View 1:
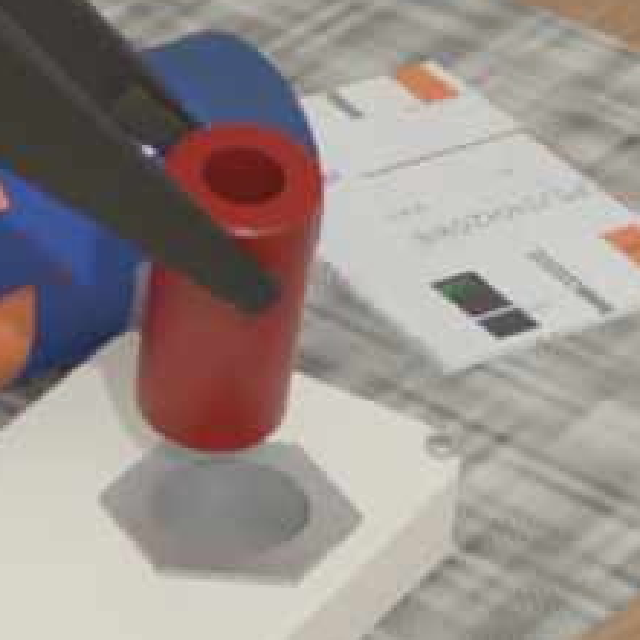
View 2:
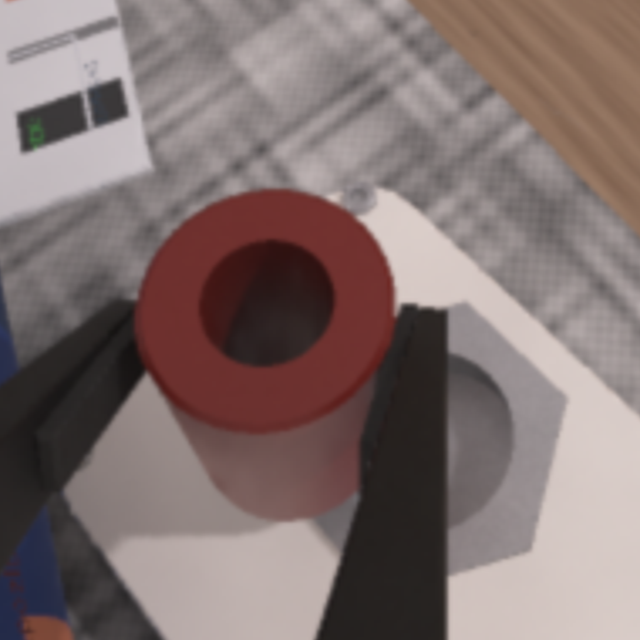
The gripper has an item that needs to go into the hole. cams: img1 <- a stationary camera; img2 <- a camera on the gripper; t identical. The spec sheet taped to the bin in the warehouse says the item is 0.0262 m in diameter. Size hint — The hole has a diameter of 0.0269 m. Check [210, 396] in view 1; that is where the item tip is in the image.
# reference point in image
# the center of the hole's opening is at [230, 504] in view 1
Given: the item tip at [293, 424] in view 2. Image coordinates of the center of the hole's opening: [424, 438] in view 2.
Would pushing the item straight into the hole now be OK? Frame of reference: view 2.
No. Tilt the item's top 12° left, pivoting on its lower end. Move the item 17 mm right. Then slide it straight in.
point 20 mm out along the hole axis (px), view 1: [239, 406]
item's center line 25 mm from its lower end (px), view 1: [226, 292]
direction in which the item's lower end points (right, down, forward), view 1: [-0.03, 0.71, 0.70]
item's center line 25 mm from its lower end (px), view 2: [283, 374]
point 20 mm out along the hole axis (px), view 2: [401, 402]
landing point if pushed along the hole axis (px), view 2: [311, 441]
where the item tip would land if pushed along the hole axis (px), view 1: [206, 445]
